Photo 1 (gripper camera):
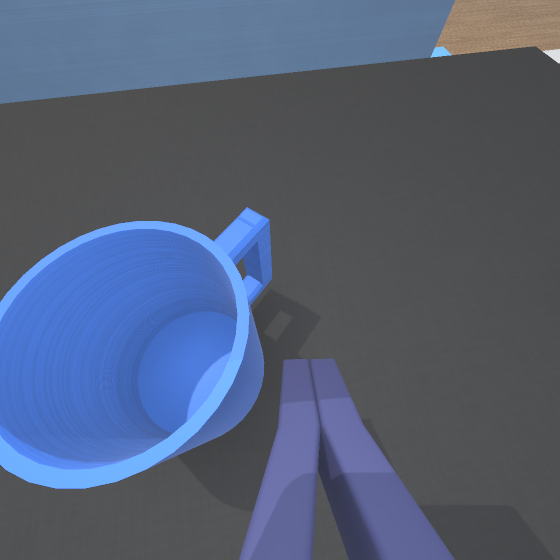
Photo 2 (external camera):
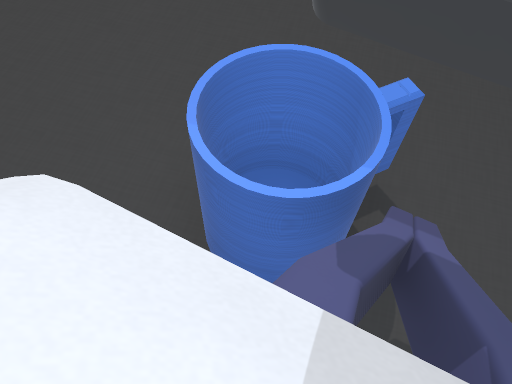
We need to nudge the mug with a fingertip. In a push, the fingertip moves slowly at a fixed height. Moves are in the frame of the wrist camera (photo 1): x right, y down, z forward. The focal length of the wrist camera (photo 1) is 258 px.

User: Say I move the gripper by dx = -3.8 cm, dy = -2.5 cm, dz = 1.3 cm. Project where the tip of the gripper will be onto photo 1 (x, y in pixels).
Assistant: [211, 307]

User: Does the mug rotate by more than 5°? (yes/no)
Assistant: yes
